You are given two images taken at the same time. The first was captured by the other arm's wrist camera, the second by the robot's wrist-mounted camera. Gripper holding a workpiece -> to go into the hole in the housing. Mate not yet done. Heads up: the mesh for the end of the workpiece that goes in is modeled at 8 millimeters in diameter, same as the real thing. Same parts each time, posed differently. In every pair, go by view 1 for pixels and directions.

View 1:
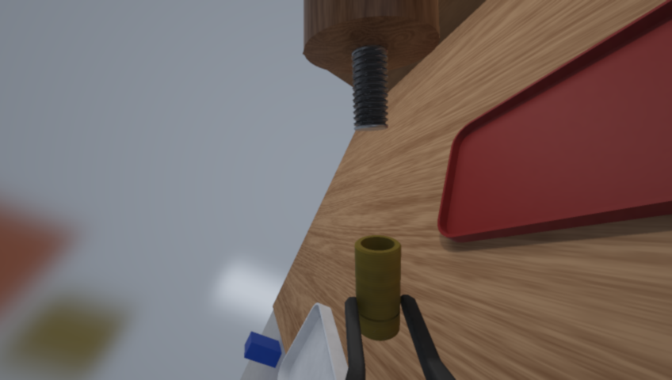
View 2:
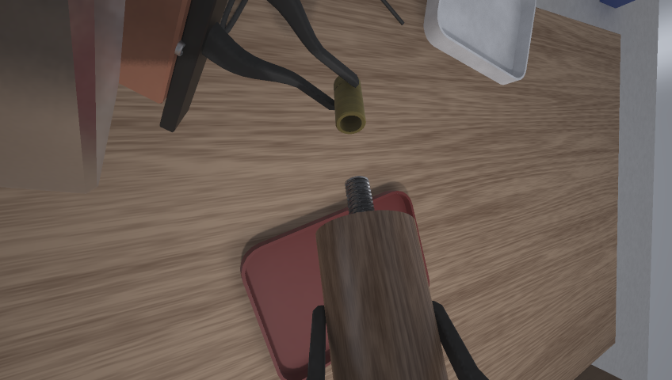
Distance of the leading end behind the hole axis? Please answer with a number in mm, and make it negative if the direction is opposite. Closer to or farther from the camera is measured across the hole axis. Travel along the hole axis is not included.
-1.6
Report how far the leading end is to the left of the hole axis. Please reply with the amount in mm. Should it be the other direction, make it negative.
1.4
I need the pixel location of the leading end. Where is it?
(370, 129)
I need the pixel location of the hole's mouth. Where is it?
(377, 243)

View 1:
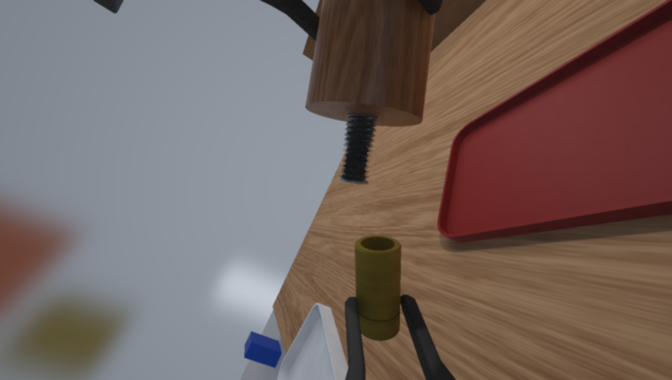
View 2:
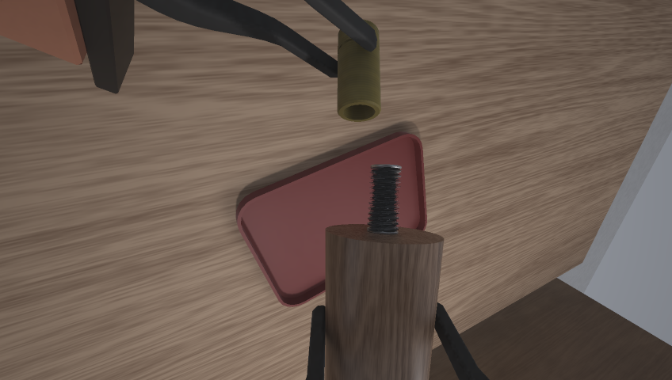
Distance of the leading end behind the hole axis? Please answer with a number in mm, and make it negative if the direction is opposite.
3.1
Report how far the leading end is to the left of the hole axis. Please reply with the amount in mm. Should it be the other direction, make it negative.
6.0
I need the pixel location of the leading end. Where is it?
(353, 182)
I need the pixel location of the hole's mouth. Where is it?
(377, 243)

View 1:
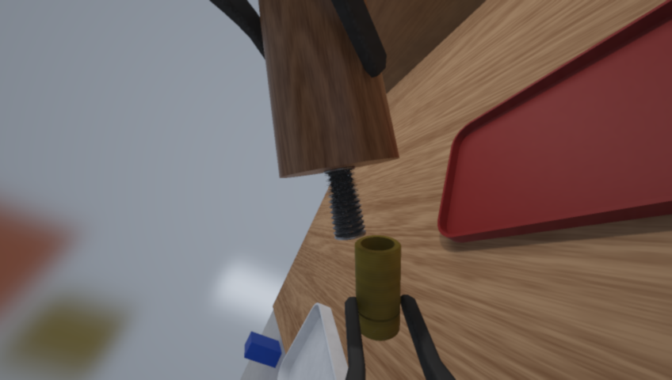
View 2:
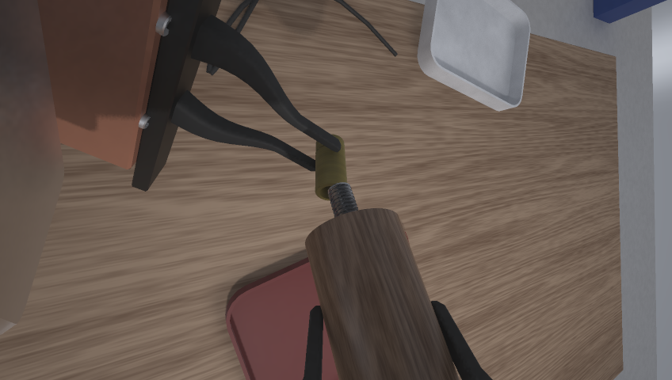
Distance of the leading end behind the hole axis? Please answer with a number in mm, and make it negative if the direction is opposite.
-3.0
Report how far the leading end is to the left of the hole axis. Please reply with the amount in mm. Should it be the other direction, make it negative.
6.6
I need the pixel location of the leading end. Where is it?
(350, 236)
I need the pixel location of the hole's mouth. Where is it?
(377, 243)

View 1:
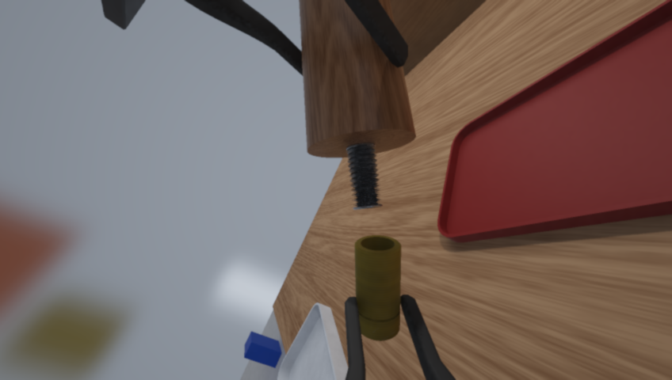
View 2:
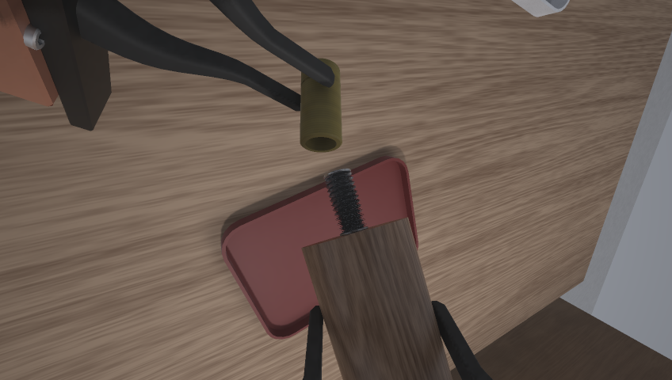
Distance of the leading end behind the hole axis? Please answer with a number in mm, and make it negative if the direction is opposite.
3.5
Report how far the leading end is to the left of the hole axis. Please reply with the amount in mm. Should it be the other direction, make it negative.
2.4
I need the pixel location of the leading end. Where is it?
(367, 208)
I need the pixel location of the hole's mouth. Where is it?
(377, 243)

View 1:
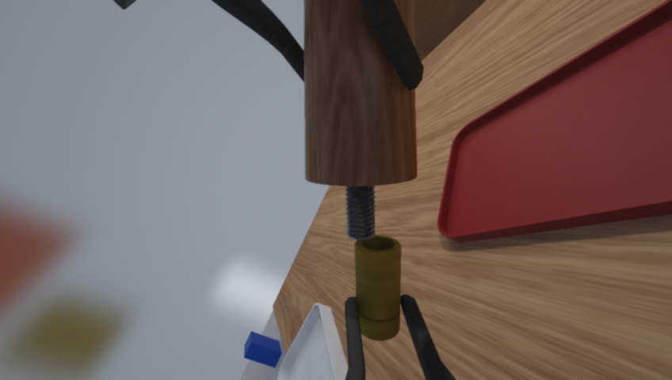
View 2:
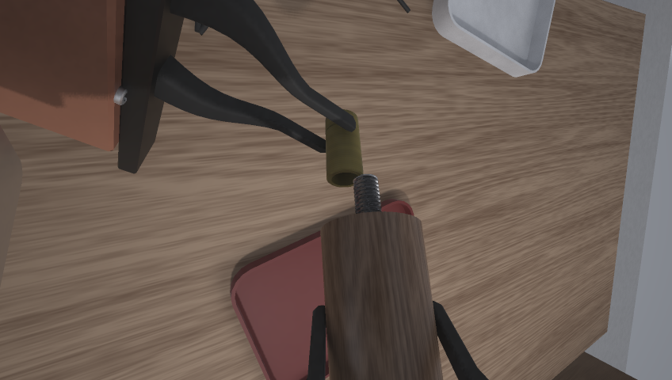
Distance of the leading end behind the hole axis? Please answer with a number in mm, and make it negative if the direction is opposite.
4.6
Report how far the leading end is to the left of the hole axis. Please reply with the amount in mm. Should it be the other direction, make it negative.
4.3
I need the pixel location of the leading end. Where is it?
(360, 235)
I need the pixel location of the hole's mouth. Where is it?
(377, 243)

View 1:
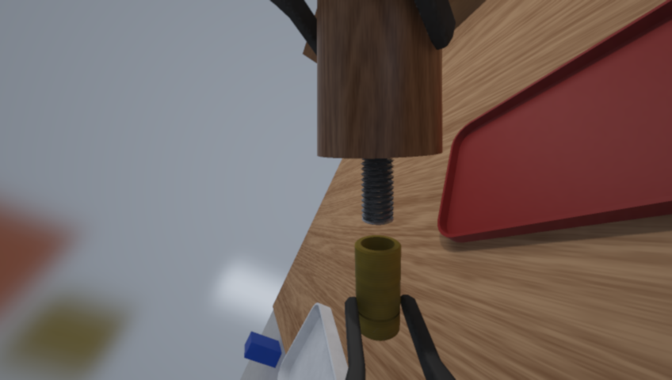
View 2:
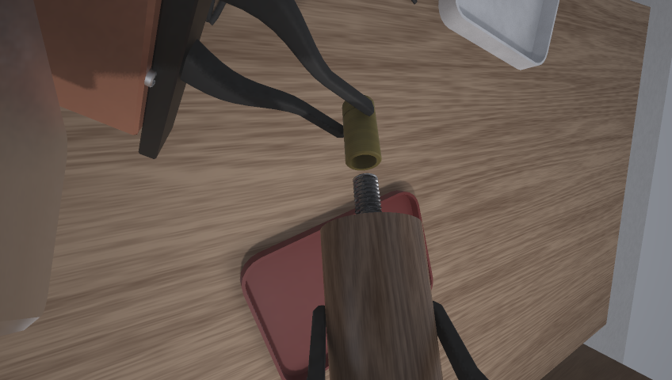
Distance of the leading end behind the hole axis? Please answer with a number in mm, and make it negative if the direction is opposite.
0.0
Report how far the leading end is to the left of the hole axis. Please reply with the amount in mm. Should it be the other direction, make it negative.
0.0
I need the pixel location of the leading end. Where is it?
(377, 220)
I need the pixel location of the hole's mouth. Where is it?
(377, 243)
